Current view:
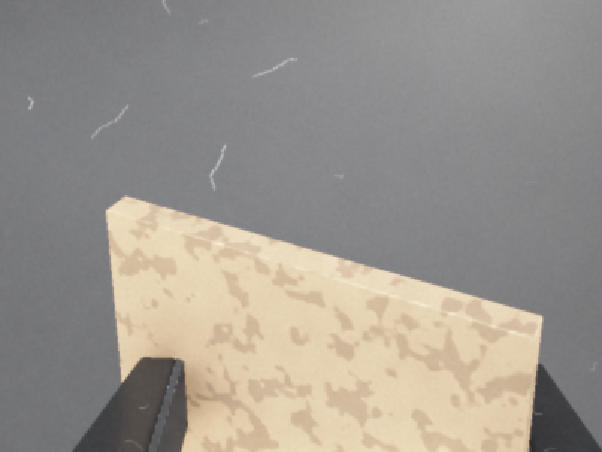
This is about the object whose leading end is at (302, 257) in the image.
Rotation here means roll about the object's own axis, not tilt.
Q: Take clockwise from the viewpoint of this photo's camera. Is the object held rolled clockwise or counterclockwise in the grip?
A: Clockwise

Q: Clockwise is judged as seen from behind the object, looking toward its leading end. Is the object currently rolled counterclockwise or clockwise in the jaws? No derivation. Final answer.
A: Counterclockwise

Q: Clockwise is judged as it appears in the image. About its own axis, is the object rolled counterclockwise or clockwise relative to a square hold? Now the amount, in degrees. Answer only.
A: Clockwise, 24°

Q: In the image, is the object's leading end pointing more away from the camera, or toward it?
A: Toward

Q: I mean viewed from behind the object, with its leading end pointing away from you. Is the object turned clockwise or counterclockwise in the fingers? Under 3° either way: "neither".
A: Counterclockwise
